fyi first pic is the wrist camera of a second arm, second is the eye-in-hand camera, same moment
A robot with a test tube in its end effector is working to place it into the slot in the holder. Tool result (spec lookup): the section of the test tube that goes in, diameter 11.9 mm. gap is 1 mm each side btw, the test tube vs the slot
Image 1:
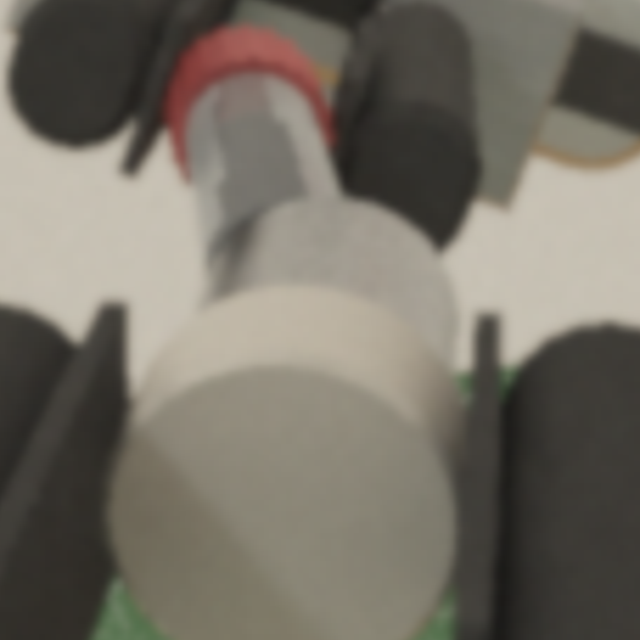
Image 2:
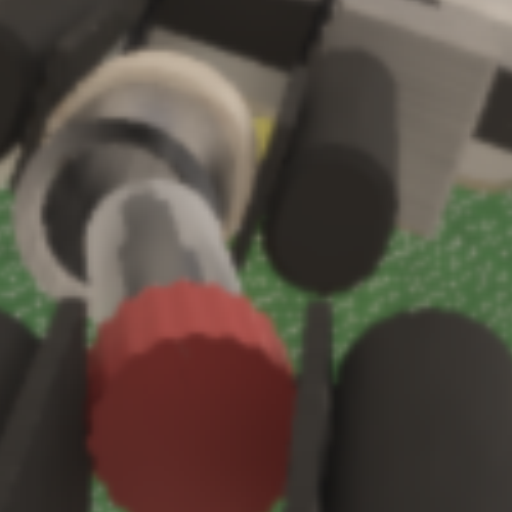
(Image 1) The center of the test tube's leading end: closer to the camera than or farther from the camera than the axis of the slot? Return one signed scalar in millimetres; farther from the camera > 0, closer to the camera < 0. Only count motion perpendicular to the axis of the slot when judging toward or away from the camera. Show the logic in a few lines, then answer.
Image 1: tip at [284, 272], slot at [329, 321]
Image 2: tip at [152, 242], slot at [115, 220]
Let g be the gap along the axis, d the offset away from image 1's camera, and s the offset to the right in image 1
s ≈ -4.2 mm
In image 1 it looks 2.8 mm out along the axis: 0.36 g - 0.93 d - 0.03 s = 2.8
In image 2 it looks 0.0 mm out along the axis: 0.25 g + 0.87 d + 0.42 s = 0.0
Solving: g = 7.3 mm, d = -0.1 mm
=> -0.1
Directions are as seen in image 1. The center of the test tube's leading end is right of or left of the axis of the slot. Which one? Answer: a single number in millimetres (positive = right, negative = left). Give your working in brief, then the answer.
Tip at [284, 272], slot at [329, 321]
Gap along the axis ≈ 7.3 mm
Pushed straight in, it lands at [274, 305]
Its miss has a component of 57.4 px left
Scale that way ≈ 13.74 px/mm
Offset = 57.4 / 13.74 = 4.2 mm
=> -4.2
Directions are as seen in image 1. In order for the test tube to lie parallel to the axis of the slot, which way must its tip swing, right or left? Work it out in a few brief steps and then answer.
Tip at [284, 272]
30 mm back along its center line: [256, 156]
If it were straight, that would be at [318, 158]
The difference has a component of 60.6 px left
At about 11.4 px/mm, that's 60.6 / 11.4 = 5.3 mm
Its rear end leans asin(5.3 / 30) = 10° that way, so its tip points right
=> Left
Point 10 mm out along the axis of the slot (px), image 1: [340, 275]
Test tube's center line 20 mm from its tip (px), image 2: [169, 311]
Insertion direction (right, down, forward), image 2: [0.06, -0.16, 0.99]
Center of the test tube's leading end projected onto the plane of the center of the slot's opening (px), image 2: [161, 224]
